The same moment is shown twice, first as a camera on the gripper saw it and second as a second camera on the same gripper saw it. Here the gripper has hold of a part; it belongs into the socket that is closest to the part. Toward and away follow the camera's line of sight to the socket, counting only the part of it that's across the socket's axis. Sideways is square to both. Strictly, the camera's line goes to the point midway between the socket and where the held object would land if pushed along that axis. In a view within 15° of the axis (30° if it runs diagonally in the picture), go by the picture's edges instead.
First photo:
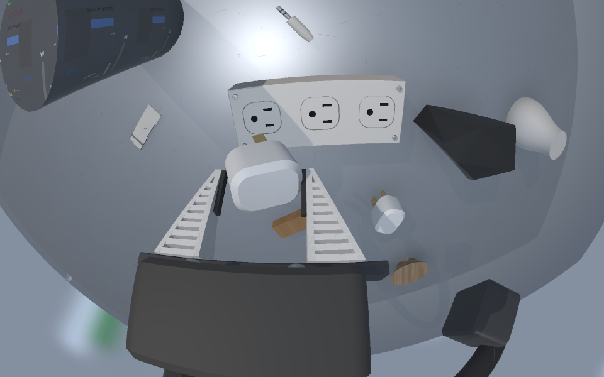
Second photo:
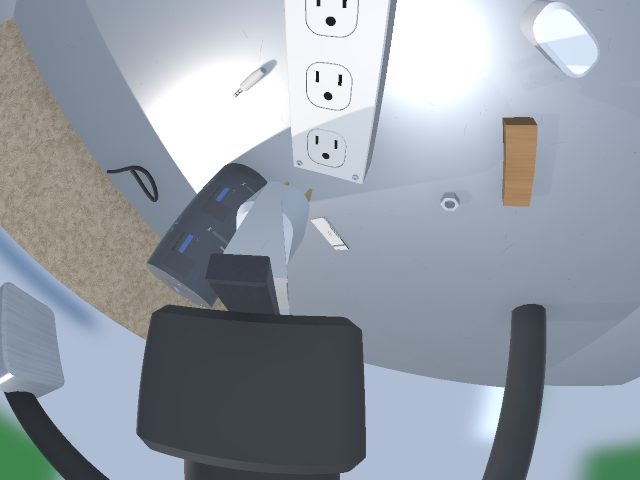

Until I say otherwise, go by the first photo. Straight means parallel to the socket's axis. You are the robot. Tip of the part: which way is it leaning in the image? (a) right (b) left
b
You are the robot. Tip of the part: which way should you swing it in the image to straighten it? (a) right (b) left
a
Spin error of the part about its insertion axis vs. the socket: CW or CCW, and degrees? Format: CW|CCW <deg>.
CW 4
